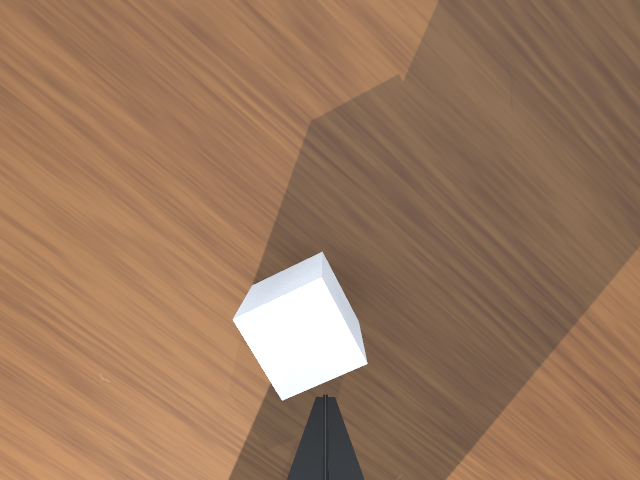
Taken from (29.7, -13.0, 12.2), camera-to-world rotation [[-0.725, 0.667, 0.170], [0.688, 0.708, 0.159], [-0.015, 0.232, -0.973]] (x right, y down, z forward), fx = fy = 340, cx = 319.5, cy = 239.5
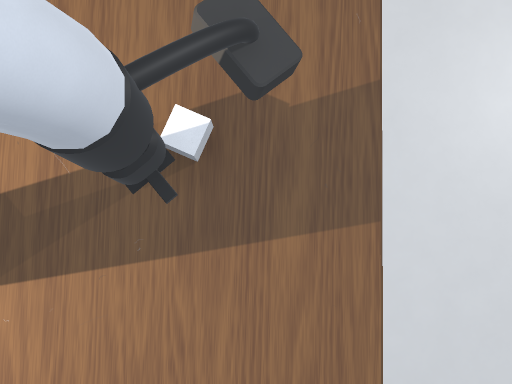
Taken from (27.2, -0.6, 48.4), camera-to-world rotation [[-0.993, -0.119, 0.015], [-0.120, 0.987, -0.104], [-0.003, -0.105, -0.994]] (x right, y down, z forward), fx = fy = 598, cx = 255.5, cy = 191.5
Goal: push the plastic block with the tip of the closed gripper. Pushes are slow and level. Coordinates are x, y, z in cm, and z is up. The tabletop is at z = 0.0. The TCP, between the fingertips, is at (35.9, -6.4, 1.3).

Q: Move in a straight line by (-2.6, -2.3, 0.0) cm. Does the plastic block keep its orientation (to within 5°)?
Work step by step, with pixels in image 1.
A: The push goes from (325, 407) to (333, 323).
In image 1, it goes mostly up.
The center of mass is at (303, 320).
The push's line passes right of the center of mass.
Pushing up, right of the center of mass, turns it counterclockwise.
Answer: No.
